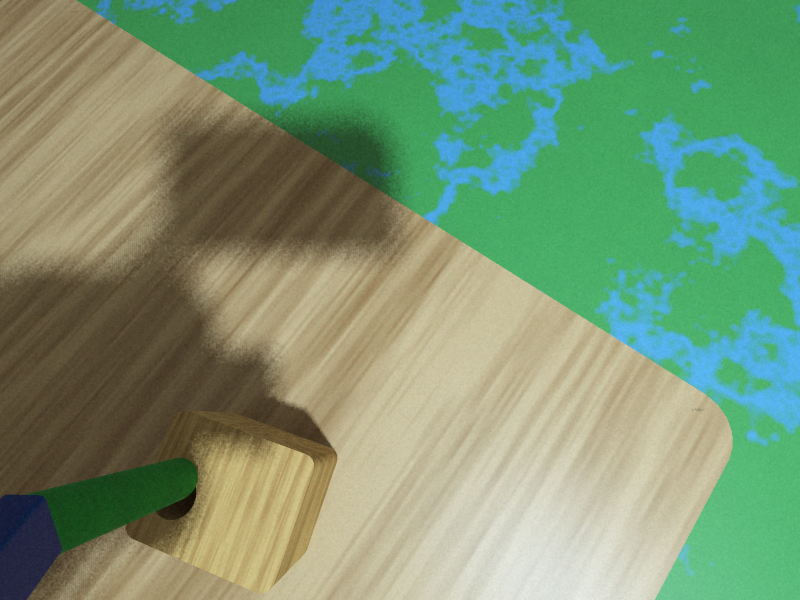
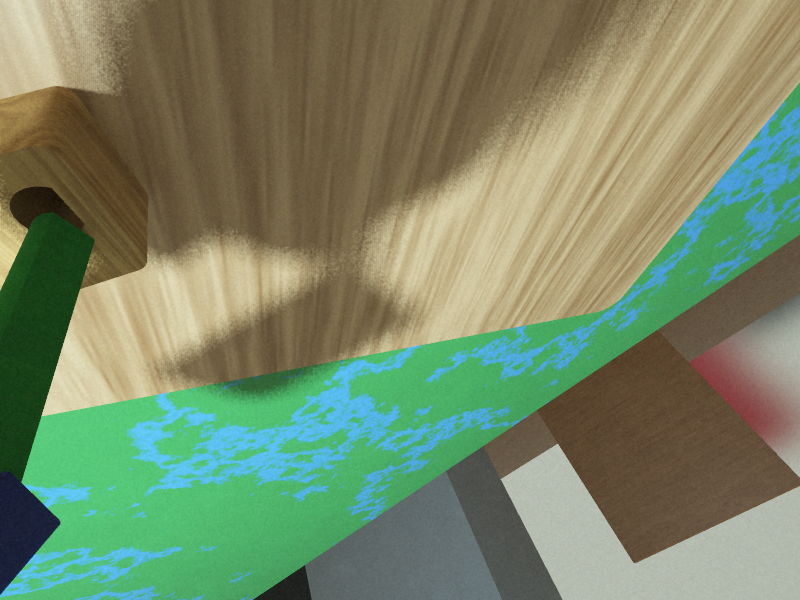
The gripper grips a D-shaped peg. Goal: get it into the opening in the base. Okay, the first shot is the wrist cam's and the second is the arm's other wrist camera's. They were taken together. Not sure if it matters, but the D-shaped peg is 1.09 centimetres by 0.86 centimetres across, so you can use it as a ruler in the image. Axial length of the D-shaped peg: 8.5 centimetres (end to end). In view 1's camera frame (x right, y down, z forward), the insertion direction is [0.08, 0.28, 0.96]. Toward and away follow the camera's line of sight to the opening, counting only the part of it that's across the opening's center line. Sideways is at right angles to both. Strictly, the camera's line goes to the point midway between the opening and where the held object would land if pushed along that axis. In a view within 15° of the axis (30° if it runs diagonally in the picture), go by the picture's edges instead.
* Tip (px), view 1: (177, 479)
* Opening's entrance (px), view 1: (174, 494)
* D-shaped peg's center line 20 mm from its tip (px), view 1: (132, 494)
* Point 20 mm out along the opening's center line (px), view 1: (120, 510)
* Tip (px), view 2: (64, 233)
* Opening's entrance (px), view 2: (49, 212)
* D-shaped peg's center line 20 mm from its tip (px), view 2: (37, 302)
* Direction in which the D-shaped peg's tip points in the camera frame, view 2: [-0.25, -0.75, 0.62]
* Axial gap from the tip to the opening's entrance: 2 mm
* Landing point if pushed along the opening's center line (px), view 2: (65, 228)
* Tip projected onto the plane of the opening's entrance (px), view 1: (181, 478)
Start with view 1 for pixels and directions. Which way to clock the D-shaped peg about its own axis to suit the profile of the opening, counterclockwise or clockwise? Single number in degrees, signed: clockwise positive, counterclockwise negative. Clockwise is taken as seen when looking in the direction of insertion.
17
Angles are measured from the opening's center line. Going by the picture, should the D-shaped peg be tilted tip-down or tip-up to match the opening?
tip-down
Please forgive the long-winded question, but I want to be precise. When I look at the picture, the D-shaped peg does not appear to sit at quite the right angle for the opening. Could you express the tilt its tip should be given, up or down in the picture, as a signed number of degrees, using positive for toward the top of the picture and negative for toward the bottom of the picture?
-3°
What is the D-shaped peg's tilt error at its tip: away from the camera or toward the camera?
The tip is off by 5° away from the camera.
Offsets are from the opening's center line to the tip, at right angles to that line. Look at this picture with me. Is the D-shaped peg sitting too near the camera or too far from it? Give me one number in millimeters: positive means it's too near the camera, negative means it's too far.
+2 mm
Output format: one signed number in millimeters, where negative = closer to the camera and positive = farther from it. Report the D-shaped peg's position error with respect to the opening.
-2
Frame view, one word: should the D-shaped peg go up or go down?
down
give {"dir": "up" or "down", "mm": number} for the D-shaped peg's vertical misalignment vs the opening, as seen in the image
{"dir": "up", "mm": 4}
